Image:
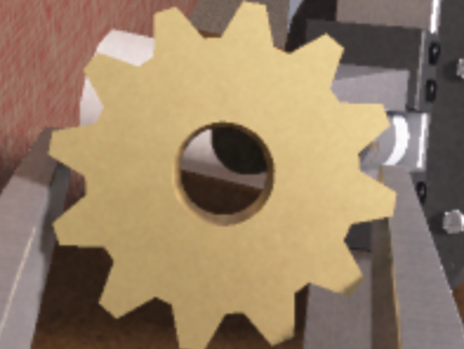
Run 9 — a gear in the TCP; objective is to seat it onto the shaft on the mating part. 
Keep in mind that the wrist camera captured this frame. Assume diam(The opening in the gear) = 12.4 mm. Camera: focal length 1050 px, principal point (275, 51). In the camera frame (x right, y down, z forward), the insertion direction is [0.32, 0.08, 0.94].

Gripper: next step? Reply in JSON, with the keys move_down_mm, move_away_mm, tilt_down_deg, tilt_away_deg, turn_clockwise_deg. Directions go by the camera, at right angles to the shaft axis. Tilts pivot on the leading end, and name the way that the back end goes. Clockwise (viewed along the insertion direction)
{"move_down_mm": -5.0, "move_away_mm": -0.8, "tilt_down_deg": 0, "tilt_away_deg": 22, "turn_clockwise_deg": 0}
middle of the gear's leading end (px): (223, 170)
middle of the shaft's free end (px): (246, 135)
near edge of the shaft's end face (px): (284, 133)
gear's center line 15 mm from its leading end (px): (223, 172)
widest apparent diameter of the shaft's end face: 79 px
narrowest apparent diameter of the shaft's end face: 73 px
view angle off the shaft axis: 20 degrees
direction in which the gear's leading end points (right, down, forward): [-0.05, 0.10, 0.99]
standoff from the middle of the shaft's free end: 7.8 mm
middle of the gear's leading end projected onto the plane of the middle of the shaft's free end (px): (243, 169)
